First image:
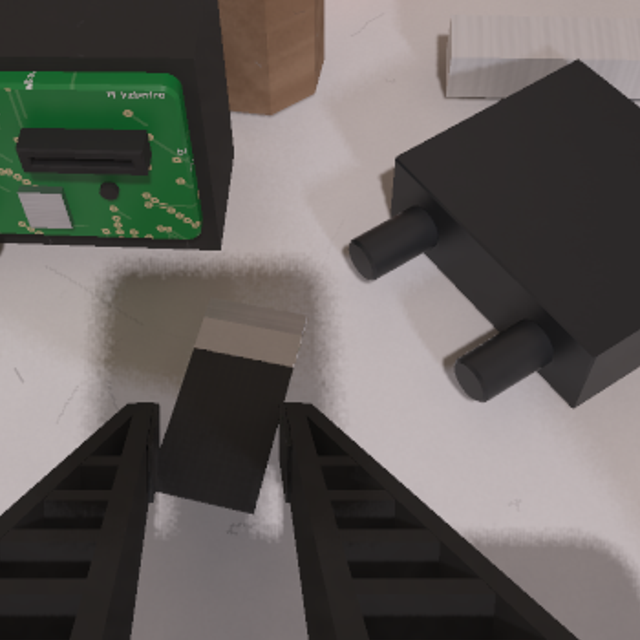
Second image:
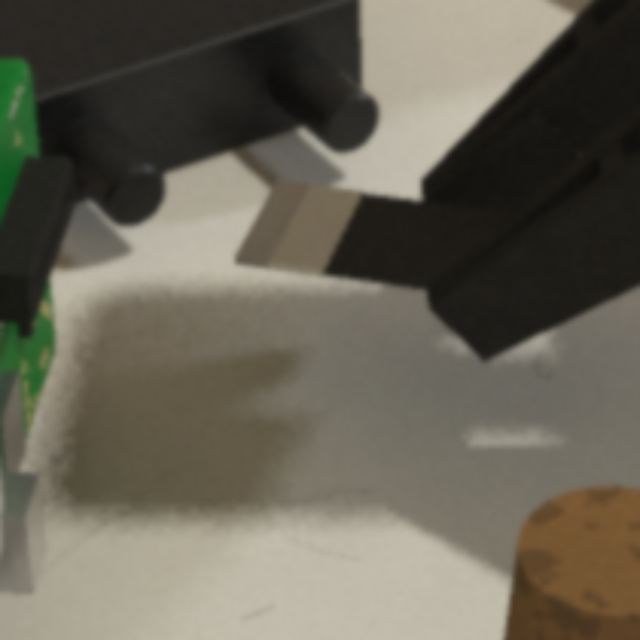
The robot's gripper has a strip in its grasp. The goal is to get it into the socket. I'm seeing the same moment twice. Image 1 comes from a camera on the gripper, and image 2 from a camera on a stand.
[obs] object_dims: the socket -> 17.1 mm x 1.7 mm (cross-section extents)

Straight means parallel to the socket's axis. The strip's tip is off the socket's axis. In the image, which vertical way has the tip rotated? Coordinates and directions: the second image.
Up
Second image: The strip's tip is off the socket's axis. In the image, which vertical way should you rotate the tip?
Down
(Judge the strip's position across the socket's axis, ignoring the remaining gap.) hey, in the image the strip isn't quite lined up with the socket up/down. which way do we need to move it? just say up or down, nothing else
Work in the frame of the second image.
down
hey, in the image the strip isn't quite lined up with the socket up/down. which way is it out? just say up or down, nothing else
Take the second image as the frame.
up
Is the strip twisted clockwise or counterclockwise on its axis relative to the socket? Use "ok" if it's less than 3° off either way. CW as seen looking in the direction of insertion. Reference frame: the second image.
ok
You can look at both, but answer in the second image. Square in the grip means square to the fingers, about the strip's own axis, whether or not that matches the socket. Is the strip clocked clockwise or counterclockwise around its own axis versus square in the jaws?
Counterclockwise
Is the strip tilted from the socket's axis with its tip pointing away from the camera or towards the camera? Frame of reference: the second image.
Away
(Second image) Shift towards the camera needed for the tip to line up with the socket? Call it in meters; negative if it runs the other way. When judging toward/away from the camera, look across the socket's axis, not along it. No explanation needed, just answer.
+0.034
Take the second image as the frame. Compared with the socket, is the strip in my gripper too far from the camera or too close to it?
It's too far from the camera.
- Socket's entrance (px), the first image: (81, 163)
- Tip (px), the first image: (258, 307)
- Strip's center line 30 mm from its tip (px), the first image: (209, 470)
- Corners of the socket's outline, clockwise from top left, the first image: (29, 158), (131, 161), (133, 168), (32, 166)
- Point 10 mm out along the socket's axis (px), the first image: (69, 211)
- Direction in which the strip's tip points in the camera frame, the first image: [0.27, -0.82, 0.51]
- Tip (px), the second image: (256, 221)
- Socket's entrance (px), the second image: (55, 238)
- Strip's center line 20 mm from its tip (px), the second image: (433, 245)
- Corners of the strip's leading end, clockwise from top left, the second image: (277, 179), (277, 186), (234, 264), (234, 257)
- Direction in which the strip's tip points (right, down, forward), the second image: [-0.94, -0.11, 0.33]
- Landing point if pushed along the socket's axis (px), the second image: (118, 214)
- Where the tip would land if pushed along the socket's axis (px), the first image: (266, 233)
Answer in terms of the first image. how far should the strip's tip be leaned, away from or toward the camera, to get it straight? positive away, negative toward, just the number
+2°
